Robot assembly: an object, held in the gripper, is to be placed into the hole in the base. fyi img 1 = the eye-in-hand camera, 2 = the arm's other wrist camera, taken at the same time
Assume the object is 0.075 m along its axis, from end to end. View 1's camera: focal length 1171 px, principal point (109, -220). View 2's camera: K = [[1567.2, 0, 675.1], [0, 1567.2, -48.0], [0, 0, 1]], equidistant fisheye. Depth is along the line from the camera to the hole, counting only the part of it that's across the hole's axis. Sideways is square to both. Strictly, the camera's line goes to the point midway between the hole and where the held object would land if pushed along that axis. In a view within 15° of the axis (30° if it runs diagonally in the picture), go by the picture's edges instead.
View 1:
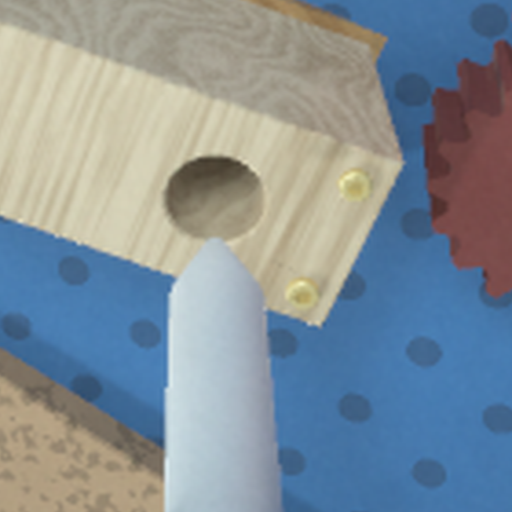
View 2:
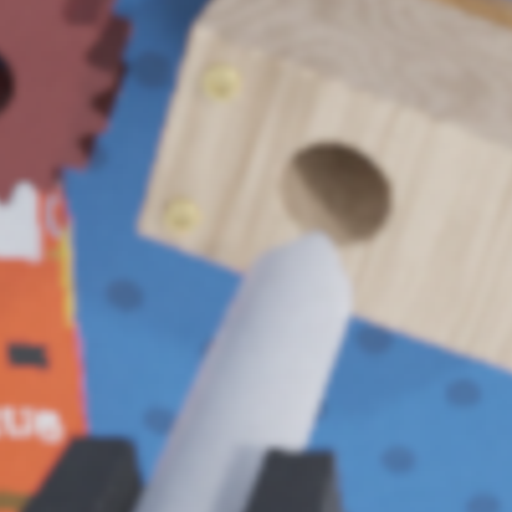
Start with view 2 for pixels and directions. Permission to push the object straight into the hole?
Yes. It's lined up and straight, so push it straight in.
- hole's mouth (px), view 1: (215, 201)
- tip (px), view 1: (215, 246)
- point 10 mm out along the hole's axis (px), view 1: (217, 244)
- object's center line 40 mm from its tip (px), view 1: (222, 487)
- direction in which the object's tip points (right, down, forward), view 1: [0.07, -0.27, 0.96]
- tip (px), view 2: (317, 244)
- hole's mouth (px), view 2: (333, 195)
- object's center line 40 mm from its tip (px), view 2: (239, 437)
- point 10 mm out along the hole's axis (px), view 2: (317, 232)
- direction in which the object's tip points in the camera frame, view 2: [0.00, -0.32, 0.95]
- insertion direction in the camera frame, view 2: [0.00, -0.32, 0.95]
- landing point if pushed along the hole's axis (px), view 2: (336, 200)
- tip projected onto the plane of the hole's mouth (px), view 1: (214, 196)
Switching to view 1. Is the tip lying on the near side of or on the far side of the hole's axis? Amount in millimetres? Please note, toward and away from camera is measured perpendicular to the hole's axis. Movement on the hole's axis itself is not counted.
near side, 0.8 mm
